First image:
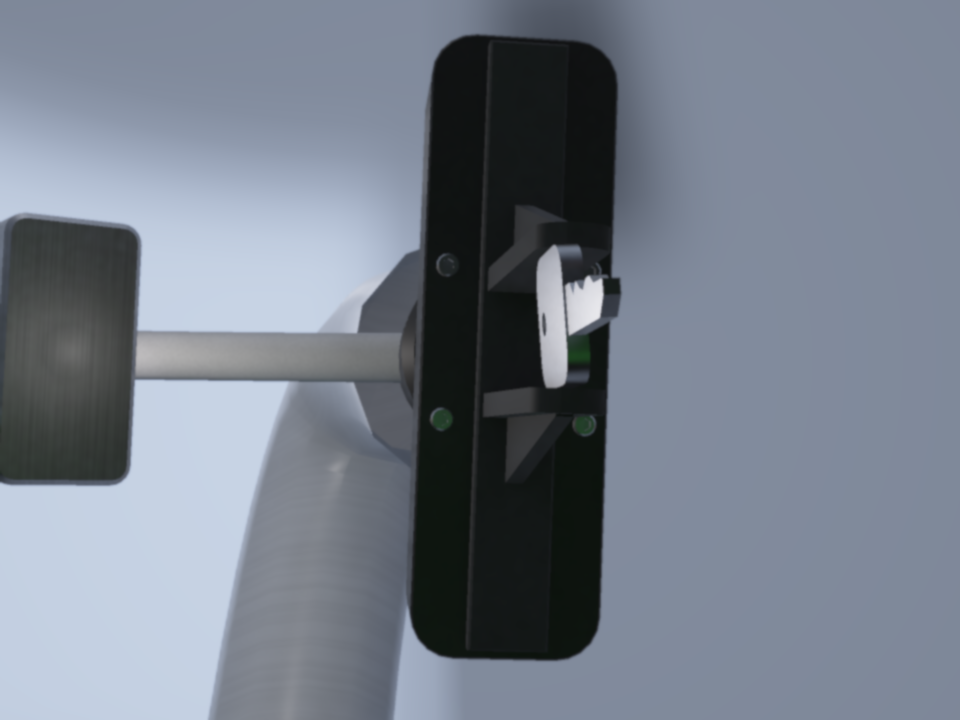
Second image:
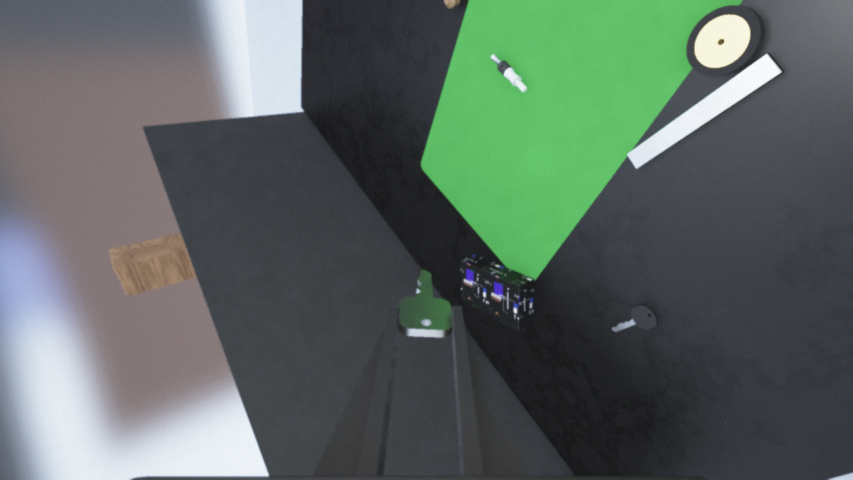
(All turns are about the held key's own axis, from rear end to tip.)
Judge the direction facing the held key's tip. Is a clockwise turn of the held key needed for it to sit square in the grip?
yes
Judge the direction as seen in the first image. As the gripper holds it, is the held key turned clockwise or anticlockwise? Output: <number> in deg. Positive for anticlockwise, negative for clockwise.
6
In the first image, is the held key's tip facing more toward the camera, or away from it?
toward
